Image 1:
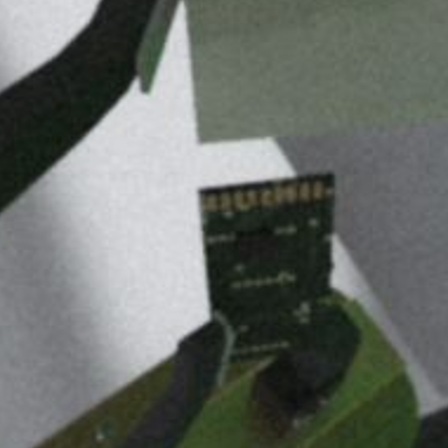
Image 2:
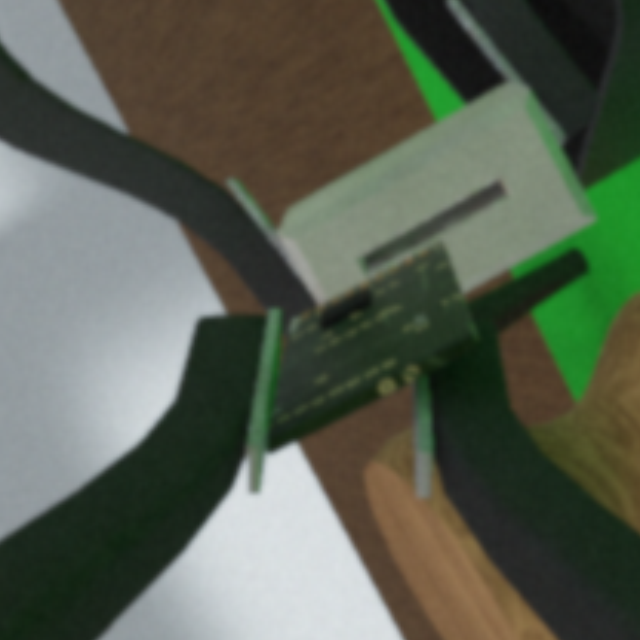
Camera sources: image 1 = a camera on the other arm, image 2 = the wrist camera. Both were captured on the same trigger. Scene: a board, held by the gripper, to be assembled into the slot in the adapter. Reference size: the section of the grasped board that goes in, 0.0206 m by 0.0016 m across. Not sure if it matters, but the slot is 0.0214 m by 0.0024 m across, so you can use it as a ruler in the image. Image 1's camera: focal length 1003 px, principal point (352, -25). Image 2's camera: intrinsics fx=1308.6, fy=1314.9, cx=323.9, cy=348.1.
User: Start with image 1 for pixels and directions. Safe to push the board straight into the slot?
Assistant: No. Shift the board 9 mm to the right and 2 mm further from the camera. Then guide it straight in.
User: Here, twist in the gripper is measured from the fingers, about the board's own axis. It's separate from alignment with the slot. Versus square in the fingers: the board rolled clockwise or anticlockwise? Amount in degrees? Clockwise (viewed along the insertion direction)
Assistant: anticlockwise, 29°
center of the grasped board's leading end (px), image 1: (266, 182)
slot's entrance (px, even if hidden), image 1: (332, 88)
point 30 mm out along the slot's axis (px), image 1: (327, 220)
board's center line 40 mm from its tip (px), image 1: (270, 328)
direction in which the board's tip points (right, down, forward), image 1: [0.04, -0.77, -0.64]
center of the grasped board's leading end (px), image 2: (369, 285)
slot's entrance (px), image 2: (433, 226)
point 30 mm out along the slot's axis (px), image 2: (446, 267)
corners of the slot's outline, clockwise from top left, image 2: (359, 258), (499, 179), (508, 194), (368, 273)
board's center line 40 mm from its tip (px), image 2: (369, 370)
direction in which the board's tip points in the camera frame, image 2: [0.03, -0.24, 0.97]
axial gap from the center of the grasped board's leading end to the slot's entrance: 18 mm
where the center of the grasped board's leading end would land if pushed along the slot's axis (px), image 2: (369, 258)
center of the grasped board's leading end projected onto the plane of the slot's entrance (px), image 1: (264, 97)
